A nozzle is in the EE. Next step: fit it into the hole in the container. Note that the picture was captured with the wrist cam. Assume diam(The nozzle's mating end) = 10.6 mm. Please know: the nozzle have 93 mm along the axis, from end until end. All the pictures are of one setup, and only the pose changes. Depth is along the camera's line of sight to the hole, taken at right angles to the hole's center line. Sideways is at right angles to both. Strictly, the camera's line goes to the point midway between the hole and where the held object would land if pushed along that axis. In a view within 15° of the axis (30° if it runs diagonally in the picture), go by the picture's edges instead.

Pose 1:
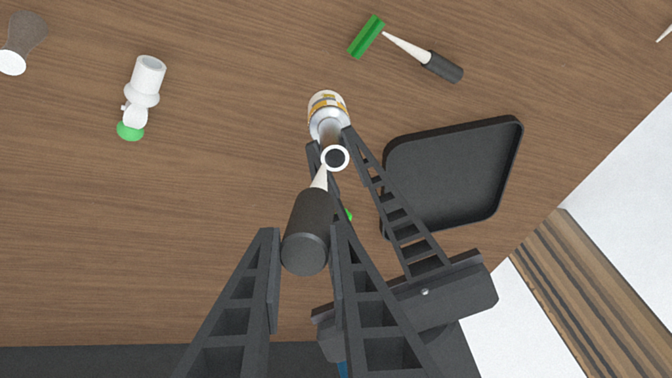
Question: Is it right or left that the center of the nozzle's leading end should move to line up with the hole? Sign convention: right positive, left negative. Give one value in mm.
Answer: 6
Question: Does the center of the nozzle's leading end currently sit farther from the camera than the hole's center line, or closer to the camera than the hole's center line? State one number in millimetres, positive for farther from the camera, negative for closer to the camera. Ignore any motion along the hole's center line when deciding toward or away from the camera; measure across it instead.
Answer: -1
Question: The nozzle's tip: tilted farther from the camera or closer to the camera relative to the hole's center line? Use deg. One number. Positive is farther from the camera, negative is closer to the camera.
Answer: 4
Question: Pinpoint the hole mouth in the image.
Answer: x=335, y=158

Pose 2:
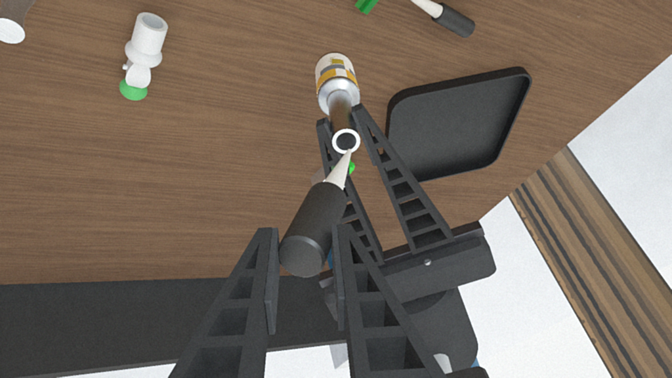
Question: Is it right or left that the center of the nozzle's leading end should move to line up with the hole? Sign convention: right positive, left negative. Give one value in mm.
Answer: -1
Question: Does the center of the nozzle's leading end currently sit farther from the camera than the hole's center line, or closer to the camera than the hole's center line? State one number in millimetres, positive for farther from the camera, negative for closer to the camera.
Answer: -4
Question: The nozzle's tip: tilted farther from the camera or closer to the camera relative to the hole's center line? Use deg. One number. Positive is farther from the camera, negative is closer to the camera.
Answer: 10
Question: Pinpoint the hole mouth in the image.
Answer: x=346, y=141

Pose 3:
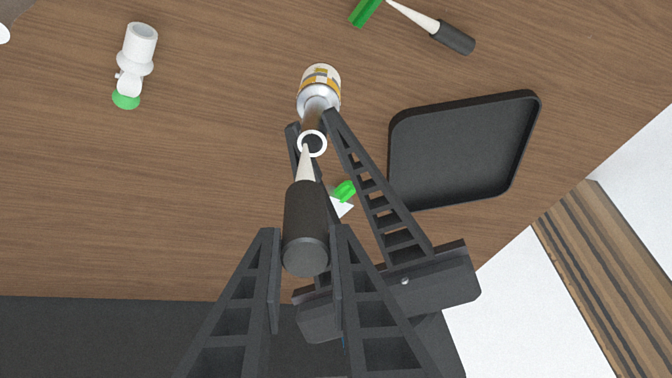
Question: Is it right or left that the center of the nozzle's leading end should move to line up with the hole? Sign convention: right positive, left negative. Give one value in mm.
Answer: 3
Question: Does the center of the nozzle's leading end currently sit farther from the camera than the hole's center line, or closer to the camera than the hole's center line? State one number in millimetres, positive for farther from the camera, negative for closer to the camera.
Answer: 0
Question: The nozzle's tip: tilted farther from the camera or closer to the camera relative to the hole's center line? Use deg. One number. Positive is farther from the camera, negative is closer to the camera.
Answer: 2
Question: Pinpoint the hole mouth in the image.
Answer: x=312, y=143

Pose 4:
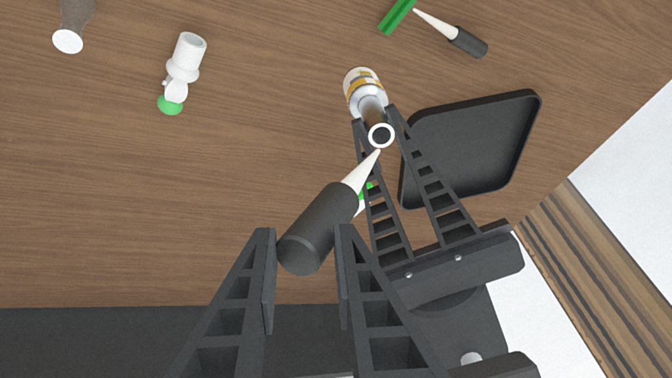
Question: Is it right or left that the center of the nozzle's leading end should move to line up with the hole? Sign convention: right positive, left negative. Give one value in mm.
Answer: 4
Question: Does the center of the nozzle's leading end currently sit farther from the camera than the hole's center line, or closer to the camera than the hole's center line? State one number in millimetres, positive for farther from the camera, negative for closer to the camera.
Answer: -10
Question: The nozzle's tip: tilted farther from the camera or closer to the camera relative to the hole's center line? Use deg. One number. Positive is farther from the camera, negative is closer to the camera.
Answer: 10
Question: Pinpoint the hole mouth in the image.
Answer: x=381, y=135

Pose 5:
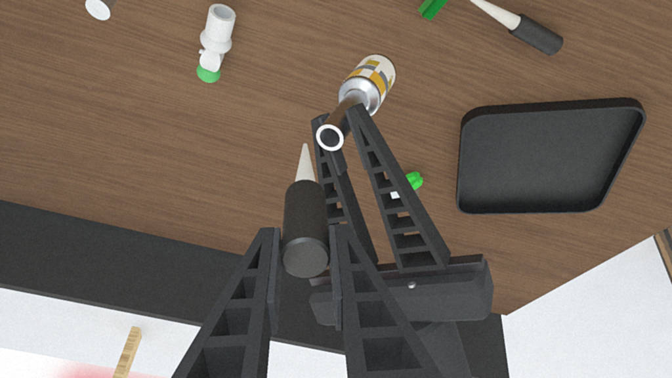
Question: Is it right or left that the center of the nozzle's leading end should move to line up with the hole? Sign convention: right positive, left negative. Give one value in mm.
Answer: 8
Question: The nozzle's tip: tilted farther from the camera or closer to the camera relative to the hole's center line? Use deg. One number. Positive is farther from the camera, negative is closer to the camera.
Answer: 16
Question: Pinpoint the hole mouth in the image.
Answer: x=329, y=137

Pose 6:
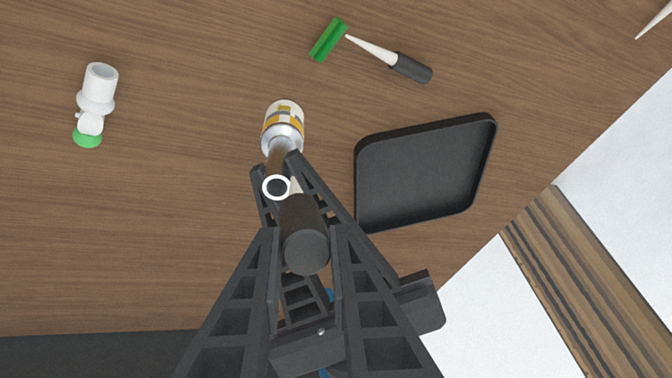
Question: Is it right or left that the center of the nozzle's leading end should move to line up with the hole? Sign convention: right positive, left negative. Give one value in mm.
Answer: -8
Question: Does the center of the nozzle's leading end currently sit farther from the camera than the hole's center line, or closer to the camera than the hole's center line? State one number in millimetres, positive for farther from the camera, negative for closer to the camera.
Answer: -7
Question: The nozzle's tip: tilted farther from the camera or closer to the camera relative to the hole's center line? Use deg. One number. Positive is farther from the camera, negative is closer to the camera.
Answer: 13
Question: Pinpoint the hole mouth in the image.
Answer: x=276, y=187

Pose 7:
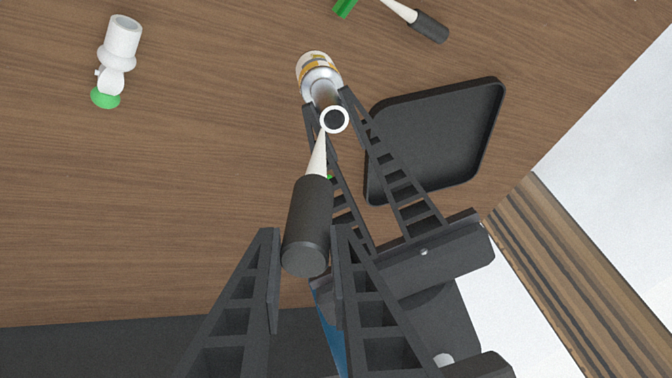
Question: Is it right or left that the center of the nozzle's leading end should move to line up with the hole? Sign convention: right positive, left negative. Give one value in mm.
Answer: 7
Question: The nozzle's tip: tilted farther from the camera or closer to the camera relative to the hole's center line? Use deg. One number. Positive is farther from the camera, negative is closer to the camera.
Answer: -3
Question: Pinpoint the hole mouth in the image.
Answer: x=334, y=119

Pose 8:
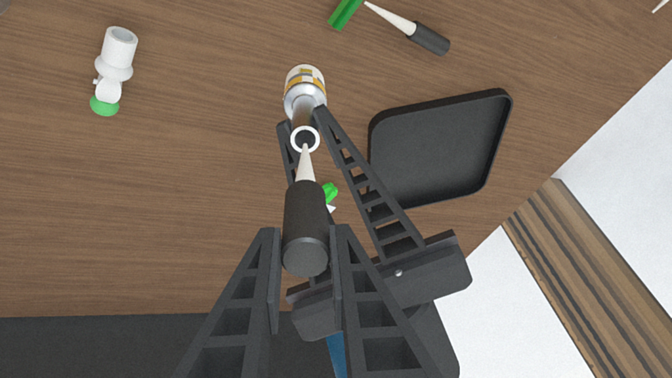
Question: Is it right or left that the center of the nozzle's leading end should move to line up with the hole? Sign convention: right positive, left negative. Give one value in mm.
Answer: 0
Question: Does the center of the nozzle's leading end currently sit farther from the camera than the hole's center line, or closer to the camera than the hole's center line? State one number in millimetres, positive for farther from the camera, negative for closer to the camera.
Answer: 0
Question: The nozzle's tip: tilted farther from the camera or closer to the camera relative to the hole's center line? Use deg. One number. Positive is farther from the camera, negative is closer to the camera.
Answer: 0
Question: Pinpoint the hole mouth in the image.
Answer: x=305, y=139
